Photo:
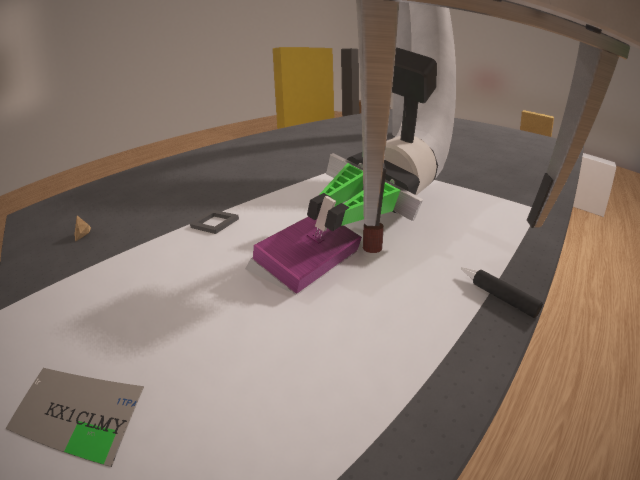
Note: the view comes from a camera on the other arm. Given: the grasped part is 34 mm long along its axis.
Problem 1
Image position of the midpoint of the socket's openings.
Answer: [315, 236]
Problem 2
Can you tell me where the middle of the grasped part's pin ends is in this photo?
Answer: [317, 236]
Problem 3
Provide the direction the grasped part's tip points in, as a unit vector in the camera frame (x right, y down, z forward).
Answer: [-0.27, 0.81, 0.52]
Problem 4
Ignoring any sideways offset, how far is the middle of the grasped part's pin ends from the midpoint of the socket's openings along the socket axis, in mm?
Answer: 2.1 mm
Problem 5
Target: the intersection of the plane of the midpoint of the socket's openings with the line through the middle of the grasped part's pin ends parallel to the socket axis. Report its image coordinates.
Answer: [317, 238]
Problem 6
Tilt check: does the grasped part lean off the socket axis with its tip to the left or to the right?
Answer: Left
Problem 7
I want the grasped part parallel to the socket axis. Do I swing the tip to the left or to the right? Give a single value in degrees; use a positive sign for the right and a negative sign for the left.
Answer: 4.3
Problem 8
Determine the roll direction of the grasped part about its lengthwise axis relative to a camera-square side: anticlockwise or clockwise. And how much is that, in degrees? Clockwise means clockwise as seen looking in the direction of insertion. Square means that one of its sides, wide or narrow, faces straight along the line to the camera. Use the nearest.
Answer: Hard to tell from this view: probably between 65.0° clockwise and 15.0° clockwise. I'd look again from closer, or from another side.
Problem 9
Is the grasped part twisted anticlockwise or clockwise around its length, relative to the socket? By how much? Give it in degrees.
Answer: Hard to tell from this view: probably between 19.0° clockwise and 31.0° anticlockwise. A closer look or another angle would help.
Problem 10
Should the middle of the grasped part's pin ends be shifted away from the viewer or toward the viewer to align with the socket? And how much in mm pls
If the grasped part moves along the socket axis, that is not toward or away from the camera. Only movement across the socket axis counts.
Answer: Away, 1.8 mm
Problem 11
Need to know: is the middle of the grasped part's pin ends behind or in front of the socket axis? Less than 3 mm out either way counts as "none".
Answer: none
